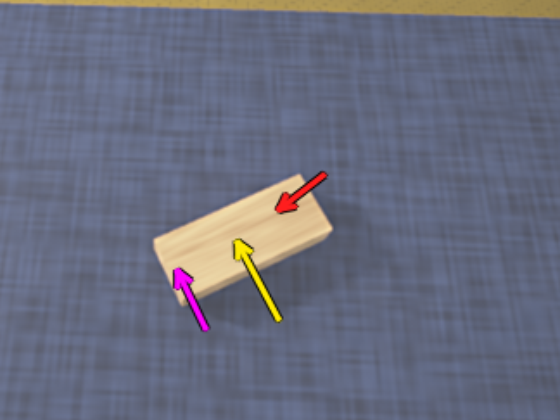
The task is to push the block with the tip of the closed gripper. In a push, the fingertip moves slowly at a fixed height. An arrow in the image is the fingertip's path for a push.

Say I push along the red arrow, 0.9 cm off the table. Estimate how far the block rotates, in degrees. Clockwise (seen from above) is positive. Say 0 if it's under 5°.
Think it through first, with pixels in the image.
The push goes from (323, 175) to (279, 209).
In the image, it goes mostly left.
The center of mass is at (241, 239).
The push's line passes through the center of mass.
Pushing left, through the center of mass, slides it with almost no turn.
Answer: 0
